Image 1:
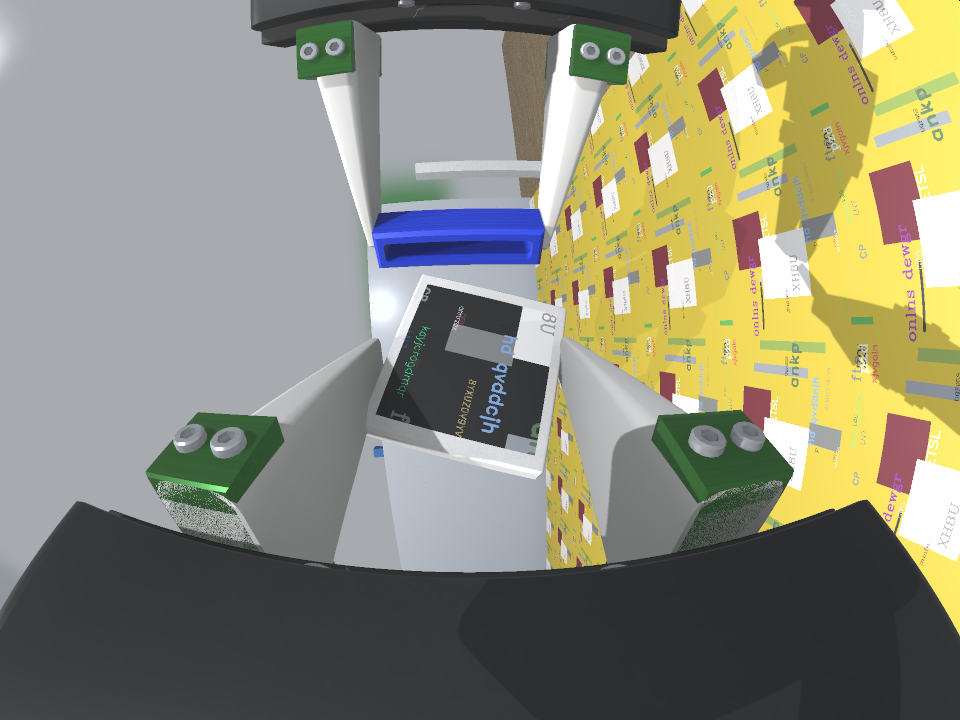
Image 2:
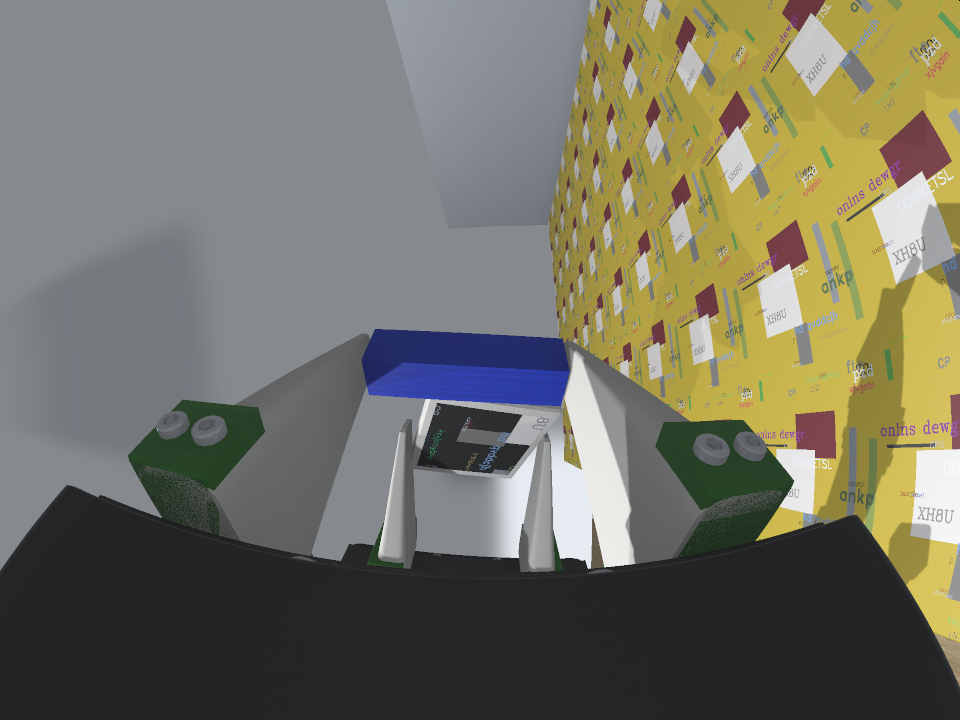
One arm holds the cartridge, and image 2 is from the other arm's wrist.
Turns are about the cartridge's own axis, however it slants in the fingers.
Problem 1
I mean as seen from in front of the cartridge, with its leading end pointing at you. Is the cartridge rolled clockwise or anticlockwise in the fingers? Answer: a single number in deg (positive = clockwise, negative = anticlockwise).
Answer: -5
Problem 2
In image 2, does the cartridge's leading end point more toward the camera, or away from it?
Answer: Toward
